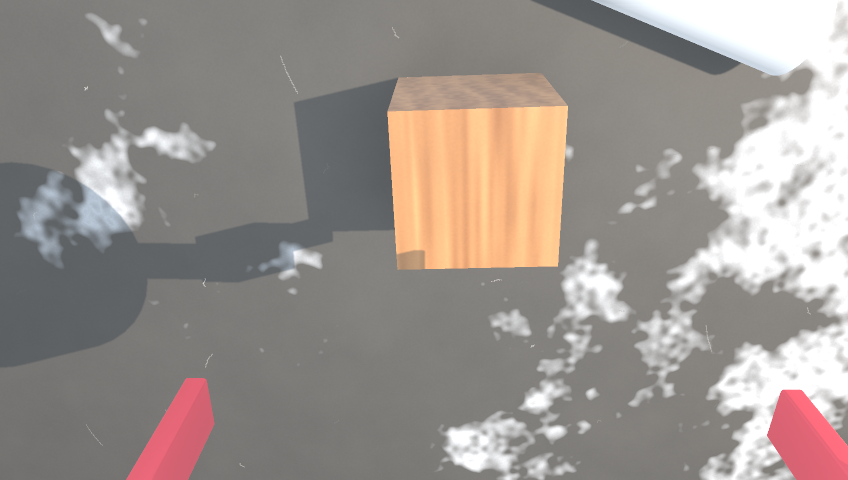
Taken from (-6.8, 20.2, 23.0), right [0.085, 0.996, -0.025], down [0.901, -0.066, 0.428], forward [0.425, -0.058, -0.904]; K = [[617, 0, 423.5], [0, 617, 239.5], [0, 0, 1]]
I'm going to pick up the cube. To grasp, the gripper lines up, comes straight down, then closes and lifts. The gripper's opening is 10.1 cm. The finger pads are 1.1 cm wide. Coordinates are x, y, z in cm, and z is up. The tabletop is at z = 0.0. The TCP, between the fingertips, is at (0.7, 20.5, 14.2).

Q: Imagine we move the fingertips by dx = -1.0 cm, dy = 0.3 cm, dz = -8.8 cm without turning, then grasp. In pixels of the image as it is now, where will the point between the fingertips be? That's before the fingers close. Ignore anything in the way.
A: (477, 183)

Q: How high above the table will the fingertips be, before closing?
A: 5.4 cm

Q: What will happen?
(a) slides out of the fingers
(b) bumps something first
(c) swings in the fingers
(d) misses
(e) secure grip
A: d

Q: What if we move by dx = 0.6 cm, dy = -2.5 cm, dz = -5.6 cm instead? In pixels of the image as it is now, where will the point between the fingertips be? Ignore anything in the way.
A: (383, 287)

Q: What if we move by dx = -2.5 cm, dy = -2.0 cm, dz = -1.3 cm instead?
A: (372, 256)

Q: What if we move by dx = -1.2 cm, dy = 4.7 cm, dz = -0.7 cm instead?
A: (749, 313)

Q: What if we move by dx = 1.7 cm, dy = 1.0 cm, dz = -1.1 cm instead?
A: (537, 433)

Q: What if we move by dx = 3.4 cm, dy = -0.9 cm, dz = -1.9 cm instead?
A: (448, 467)

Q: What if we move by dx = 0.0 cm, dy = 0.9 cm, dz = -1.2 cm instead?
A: (528, 361)
